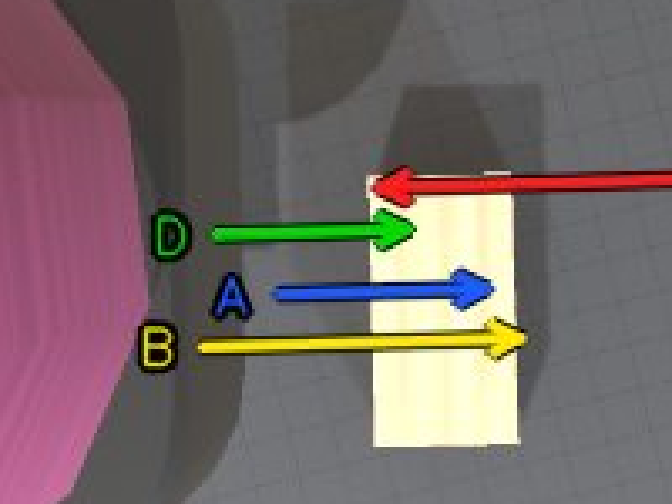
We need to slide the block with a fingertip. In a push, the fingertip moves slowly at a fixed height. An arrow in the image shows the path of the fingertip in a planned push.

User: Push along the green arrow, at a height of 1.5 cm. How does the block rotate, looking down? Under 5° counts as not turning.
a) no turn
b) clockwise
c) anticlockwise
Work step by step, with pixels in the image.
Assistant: The push goes from (216, 234) to (407, 229).
In the image, it goes mostly right.
The center of mass is at (445, 306).
The push's line passes above the center of mass.
Pushing right, above the center of mass, turns it clockwise.
Answer: b
